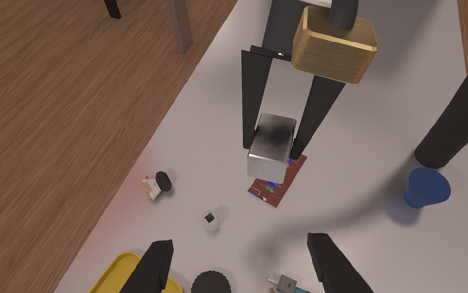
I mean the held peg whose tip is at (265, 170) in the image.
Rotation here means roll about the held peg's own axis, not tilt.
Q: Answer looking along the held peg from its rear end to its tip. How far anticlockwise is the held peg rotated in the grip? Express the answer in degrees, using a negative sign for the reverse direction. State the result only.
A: -9.8
